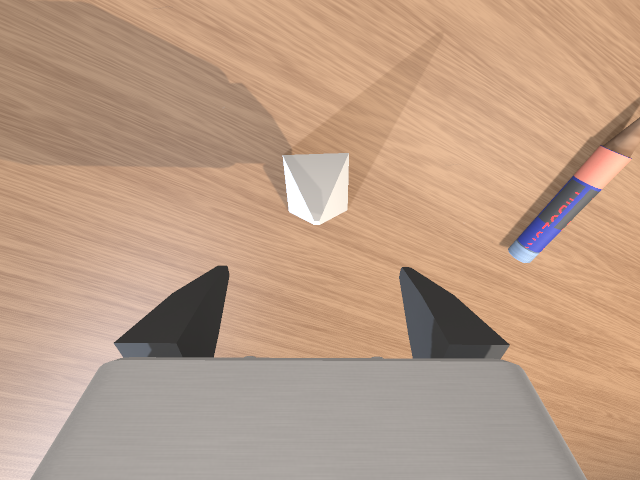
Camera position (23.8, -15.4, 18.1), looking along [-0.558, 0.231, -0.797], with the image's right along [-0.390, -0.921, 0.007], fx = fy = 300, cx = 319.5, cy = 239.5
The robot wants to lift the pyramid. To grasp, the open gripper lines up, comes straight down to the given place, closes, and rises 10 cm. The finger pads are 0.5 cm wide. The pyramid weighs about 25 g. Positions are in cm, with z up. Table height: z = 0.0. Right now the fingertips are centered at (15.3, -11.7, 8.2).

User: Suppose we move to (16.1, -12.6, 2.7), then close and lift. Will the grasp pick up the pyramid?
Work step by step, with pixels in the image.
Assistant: Open fingertips: (257, 190) and (392, 191)
Their height above the table: 2.7 cm
Way in: clear.
The fingers overlap it by 0.6 cm from their tips.
Width at the pads: 1.7 cm
Once gripped, the pads press on it about 25° from head-on.
Weight: about 25 g
Center of mass: (317, 193), 0.8 cm horizontally from the middle of where it's gripped
The pads can hold that.
Answer: Yes

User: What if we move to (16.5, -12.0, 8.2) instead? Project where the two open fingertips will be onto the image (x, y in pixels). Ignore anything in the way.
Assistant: (219, 249) and (400, 251)

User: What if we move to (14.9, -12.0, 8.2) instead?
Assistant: (241, 274) and (410, 276)

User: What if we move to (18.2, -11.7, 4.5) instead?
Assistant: (214, 180) and (370, 182)

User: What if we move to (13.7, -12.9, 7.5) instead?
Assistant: (272, 275) and (429, 277)

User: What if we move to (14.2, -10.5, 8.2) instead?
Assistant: (220, 293) and (380, 294)

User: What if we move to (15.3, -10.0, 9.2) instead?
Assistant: (191, 297) and (368, 298)

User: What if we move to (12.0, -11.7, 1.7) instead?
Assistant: (278, 238) and (391, 239)

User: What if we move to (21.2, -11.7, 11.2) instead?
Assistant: (73, 195) and (371, 199)
